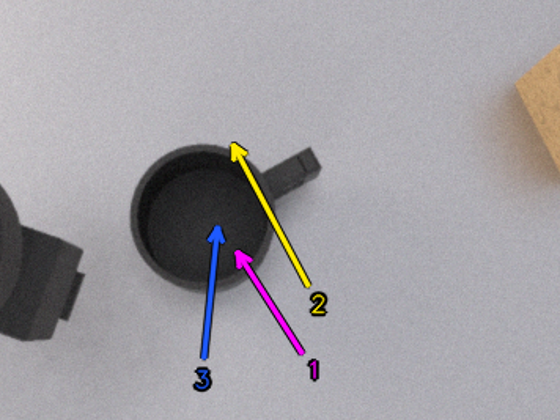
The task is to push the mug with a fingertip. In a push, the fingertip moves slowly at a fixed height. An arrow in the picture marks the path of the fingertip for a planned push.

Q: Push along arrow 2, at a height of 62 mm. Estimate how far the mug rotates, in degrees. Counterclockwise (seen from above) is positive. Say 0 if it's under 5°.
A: 47
